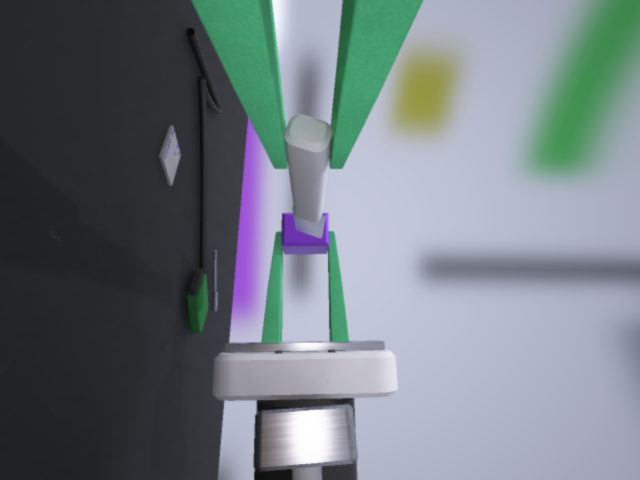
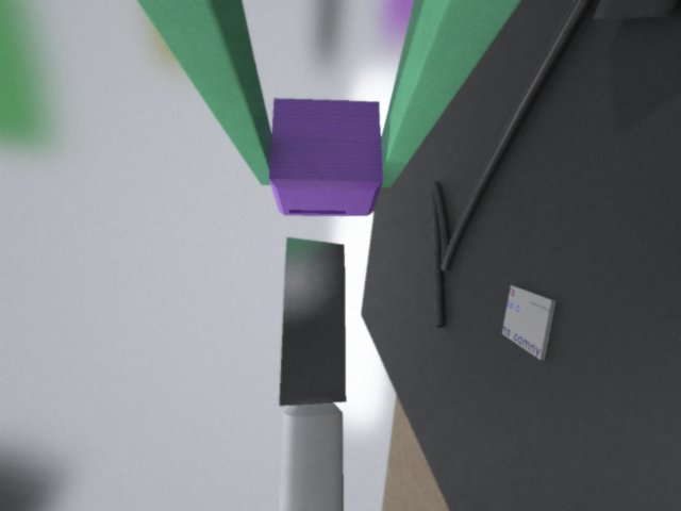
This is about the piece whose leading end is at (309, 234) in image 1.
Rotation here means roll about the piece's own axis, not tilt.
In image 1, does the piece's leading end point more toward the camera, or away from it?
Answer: Away

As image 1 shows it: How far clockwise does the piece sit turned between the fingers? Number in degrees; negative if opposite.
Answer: 19.1
